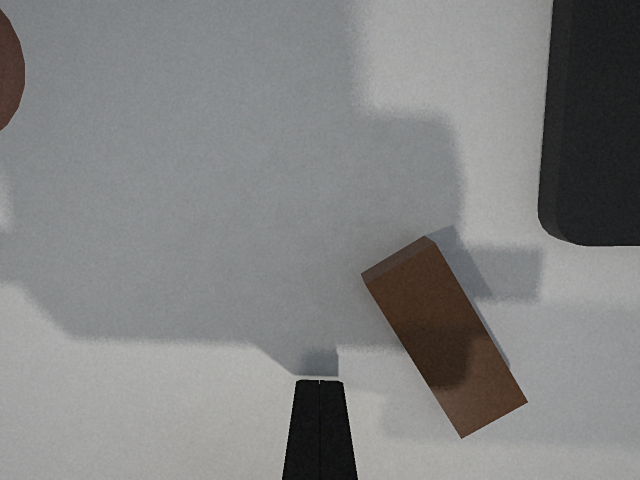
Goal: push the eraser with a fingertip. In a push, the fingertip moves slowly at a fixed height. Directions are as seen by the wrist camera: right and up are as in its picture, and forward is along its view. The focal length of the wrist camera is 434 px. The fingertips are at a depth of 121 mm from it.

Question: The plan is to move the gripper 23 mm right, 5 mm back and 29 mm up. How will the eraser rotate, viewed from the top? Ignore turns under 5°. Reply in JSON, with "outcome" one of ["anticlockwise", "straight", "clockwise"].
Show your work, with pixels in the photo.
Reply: The push goes from [319, 385] to [403, 284].
In the photo, it goes mostly up.
The center of mass is at [442, 336].
The push's line passes left of the center of mass.
Pushing up, left of the center of mass, turns it clockwise.
Answer: {"outcome": "clockwise"}
